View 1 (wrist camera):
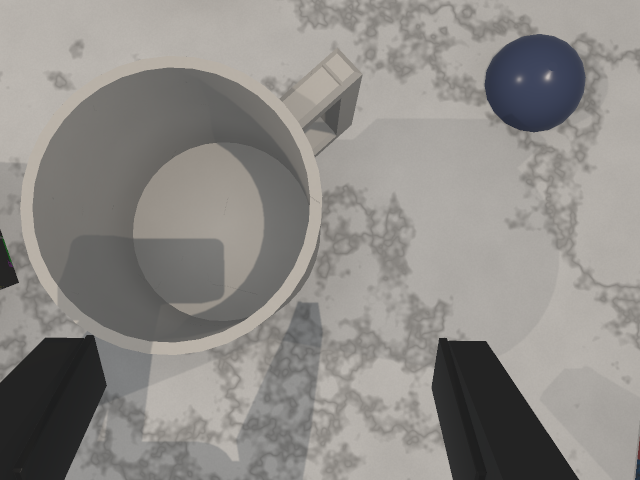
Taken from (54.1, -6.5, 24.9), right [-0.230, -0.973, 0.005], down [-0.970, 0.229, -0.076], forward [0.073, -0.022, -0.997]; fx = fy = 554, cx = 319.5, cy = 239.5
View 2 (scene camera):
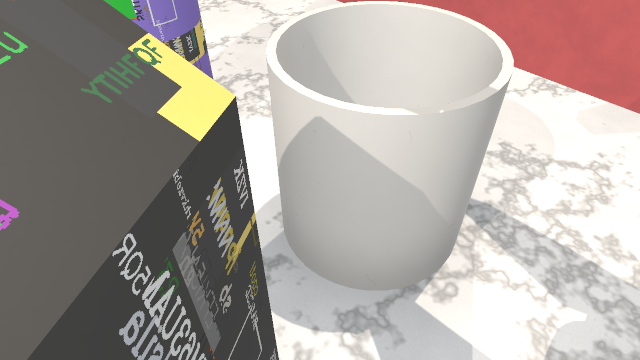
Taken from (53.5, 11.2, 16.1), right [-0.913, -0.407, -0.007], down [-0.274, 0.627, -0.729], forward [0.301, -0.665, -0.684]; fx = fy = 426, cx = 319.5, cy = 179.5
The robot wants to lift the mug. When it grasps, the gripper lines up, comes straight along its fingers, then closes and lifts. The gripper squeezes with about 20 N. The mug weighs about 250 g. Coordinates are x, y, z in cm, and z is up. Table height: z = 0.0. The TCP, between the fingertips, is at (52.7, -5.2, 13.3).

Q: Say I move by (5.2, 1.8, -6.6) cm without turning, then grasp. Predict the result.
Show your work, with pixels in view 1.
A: Open fingertips: (95, 191) and (303, 193)
Their height above the table: 6.7 cm
Way in: a finger hits the mug at (301, 266).
Answer: A finger hits the mug on the way in.
